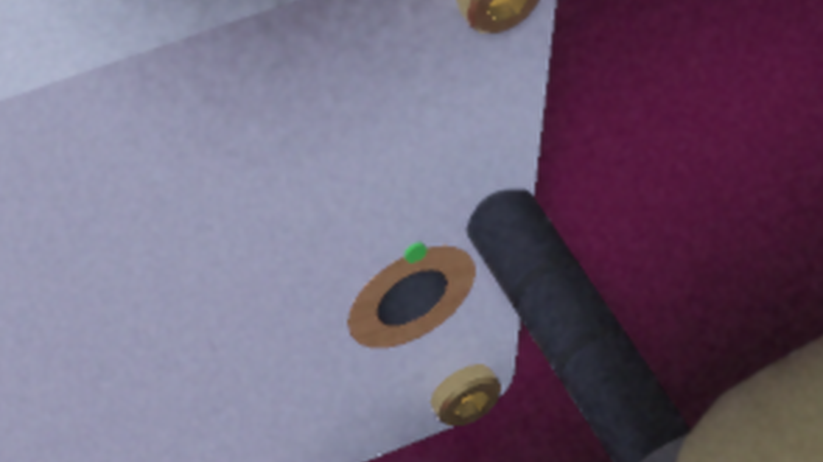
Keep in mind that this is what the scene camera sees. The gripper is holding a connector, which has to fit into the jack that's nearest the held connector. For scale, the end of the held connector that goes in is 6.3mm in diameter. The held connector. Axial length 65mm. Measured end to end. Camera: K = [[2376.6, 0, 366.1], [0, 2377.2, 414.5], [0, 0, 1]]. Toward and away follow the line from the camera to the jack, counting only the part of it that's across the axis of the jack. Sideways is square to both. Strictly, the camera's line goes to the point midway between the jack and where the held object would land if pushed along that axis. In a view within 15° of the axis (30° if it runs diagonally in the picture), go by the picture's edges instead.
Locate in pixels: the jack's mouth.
(412, 297)
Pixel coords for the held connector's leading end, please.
(495, 209)
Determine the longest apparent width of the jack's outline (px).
80
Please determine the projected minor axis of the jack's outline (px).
43
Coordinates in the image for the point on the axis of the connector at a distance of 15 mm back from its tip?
(582, 339)
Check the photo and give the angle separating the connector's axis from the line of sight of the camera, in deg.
55
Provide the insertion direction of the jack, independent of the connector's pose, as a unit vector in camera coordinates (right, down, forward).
[-0.45, -0.73, 0.52]
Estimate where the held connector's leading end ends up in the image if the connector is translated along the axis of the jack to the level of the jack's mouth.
(483, 191)
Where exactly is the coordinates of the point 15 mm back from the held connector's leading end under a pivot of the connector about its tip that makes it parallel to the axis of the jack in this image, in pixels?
(586, 339)
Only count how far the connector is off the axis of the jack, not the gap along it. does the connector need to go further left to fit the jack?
yes
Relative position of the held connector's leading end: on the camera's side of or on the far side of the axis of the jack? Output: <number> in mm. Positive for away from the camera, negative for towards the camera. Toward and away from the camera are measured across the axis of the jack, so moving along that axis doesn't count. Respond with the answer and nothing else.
-7
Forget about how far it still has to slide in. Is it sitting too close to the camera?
Yes
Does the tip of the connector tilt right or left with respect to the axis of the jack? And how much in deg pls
1° right
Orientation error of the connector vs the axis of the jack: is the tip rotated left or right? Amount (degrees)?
1° right
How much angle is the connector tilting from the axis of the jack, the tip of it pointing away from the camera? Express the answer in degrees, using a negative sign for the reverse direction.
+1
